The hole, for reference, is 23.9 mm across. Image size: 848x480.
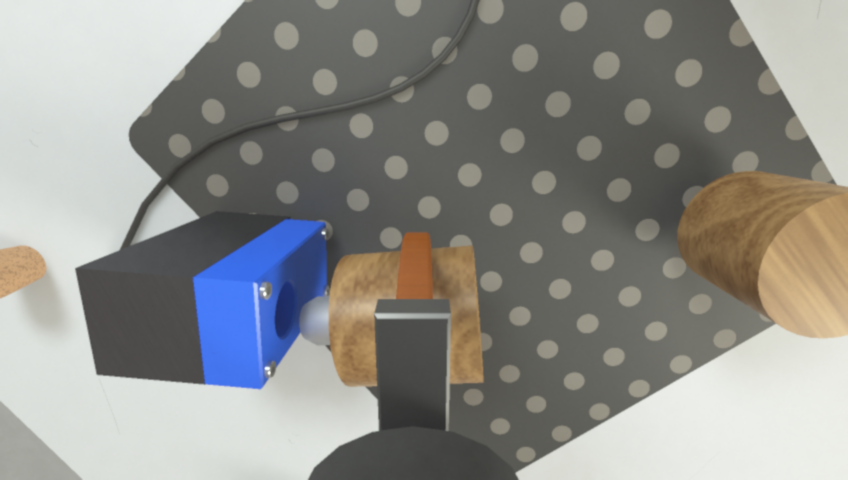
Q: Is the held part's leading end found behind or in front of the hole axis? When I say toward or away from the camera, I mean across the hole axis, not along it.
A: behind
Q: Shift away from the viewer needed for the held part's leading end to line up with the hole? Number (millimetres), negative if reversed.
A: -9
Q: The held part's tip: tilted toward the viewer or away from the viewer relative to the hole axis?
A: away
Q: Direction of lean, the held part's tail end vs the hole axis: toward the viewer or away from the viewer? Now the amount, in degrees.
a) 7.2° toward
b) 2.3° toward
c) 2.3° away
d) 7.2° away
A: a
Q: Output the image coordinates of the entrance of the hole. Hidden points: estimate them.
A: (286, 309)
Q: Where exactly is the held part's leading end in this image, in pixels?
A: (307, 321)
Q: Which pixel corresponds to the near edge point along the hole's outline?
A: (276, 308)
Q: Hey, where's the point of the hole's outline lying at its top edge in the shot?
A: (290, 281)
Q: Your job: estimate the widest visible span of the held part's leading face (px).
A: 36 px
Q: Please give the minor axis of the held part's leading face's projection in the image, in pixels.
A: 15 px
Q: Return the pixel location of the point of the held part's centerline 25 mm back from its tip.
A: (360, 318)
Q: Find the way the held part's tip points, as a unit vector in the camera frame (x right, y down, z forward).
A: [-0.99, 0.08, 0.13]
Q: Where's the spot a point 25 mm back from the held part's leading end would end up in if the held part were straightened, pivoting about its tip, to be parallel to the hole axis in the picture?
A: (361, 325)
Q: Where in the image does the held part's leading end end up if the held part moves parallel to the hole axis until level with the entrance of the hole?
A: (292, 320)
